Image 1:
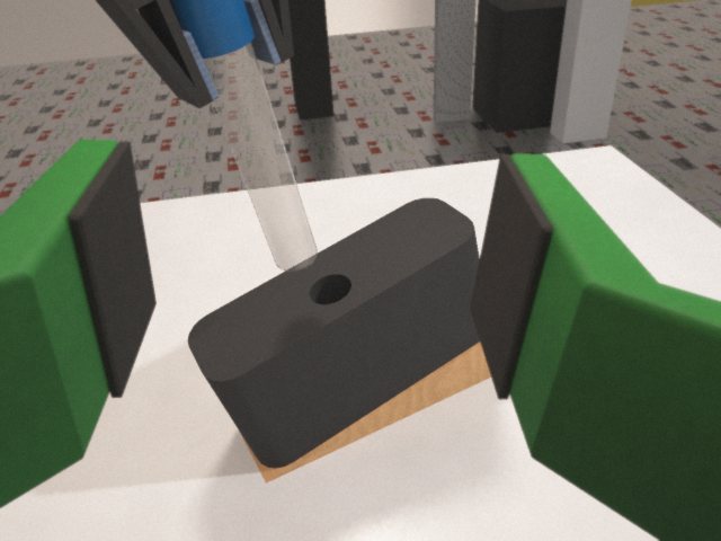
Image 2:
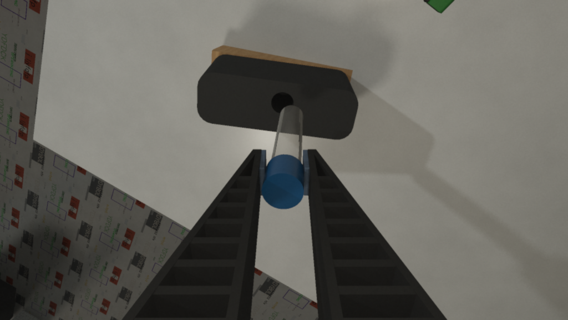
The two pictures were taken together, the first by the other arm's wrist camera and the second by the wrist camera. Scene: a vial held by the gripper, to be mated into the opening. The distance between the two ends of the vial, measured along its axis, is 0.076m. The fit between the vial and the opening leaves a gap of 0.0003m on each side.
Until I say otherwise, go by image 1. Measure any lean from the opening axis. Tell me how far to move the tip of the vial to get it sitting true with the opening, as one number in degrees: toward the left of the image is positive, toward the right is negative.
-2°
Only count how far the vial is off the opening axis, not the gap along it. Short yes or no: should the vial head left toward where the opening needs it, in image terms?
No
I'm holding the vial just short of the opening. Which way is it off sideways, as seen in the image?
Left.
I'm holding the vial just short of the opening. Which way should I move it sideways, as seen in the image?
Right.
